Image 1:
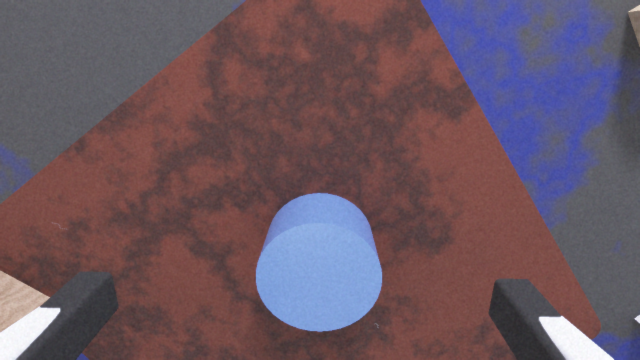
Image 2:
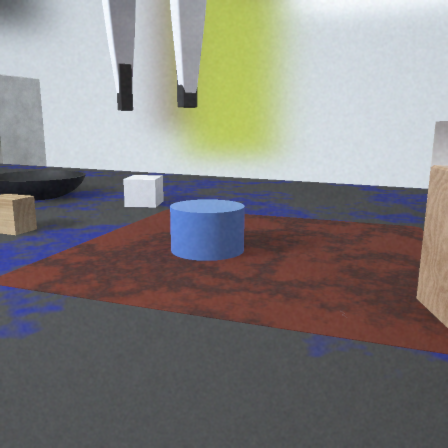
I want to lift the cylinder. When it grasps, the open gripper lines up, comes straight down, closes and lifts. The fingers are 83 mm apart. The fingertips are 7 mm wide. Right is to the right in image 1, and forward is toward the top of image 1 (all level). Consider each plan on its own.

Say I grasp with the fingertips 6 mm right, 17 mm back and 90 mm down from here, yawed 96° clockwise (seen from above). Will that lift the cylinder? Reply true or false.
false

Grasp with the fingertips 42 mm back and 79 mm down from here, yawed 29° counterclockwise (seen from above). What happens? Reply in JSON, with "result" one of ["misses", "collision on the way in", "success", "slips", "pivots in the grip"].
{"result": "success"}

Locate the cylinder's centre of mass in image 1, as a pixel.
(319, 259)
